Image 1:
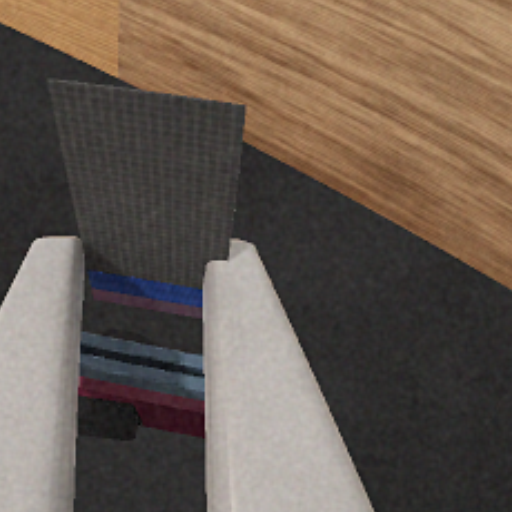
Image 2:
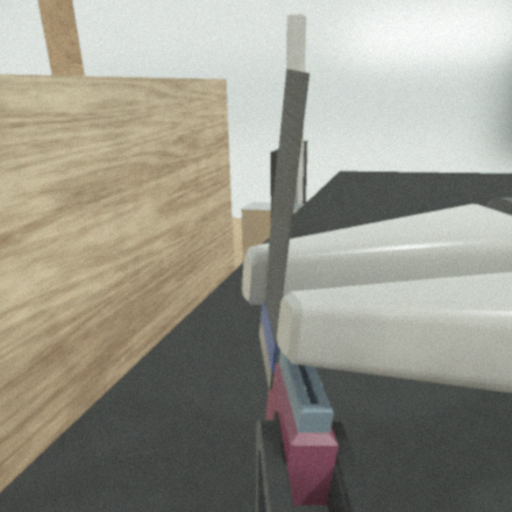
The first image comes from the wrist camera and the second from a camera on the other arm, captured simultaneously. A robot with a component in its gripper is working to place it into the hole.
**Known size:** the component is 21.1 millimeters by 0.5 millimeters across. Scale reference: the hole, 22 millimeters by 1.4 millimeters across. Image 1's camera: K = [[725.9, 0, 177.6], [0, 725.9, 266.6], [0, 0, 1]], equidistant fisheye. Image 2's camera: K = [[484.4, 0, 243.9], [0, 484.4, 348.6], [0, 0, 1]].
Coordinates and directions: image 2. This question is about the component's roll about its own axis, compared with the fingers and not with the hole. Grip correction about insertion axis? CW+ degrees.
-11.5°
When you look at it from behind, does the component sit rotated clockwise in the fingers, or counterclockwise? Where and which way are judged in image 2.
clockwise
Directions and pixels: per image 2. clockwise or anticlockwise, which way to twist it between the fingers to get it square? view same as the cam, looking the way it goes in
anticlockwise
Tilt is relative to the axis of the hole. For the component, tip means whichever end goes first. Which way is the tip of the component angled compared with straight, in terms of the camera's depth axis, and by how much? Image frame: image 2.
Away from the camera, 2.9°
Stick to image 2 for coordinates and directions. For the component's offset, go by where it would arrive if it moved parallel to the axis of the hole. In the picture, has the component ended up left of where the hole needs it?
Yes
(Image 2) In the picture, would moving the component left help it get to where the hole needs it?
No
